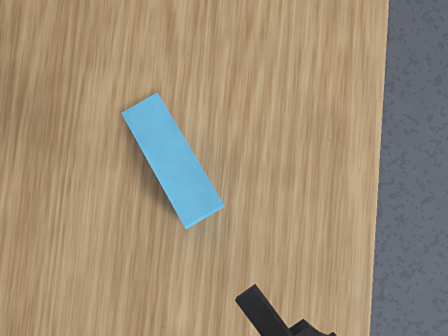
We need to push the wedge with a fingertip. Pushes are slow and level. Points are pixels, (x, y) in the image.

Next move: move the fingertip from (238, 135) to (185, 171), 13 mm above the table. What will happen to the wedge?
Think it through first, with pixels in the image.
In the image, it goes mostly left.
The center of mass is at (180, 174).
The push's line passes through the center of mass.
Pushing left, through the center of mass, slides it with almost no turn.
Answer: It slides along with almost no turn.
